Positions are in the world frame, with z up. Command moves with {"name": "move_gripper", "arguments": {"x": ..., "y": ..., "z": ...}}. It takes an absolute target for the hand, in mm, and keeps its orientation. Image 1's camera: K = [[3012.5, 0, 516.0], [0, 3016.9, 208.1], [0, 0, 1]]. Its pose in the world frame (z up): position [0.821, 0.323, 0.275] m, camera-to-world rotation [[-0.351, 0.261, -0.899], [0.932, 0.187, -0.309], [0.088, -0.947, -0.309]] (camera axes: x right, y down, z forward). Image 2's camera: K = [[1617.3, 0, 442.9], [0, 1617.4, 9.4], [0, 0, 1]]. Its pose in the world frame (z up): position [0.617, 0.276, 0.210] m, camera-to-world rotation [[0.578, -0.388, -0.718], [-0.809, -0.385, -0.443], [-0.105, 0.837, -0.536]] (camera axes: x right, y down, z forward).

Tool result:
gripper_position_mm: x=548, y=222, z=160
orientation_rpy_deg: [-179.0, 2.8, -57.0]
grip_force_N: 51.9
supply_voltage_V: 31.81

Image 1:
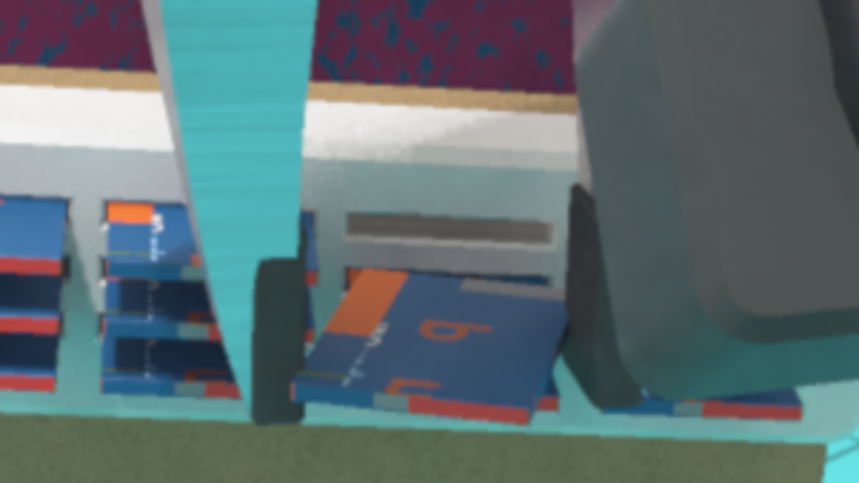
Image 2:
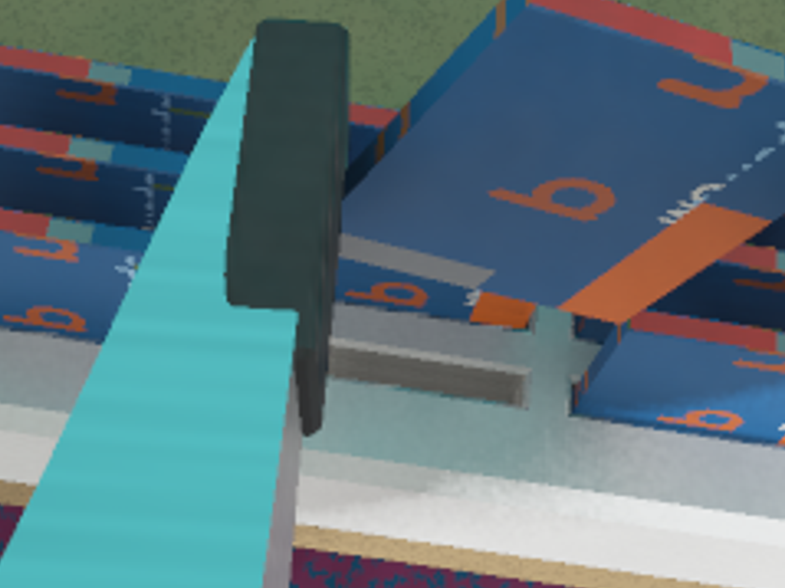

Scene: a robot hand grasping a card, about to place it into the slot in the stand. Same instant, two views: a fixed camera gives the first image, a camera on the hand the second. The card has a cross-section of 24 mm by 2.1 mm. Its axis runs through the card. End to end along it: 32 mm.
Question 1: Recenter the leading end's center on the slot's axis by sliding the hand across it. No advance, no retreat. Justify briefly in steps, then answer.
Now at x=548, y=222, z=160
Move by x=-1, y=2, z=-6
x: 548 - 1 = 547
y: 222 + 2 = 224
z: 160 - 6 = 154
Answer: {"name": "move_gripper", "arguments": {"x": 547, "y": 224, "z": 154}}
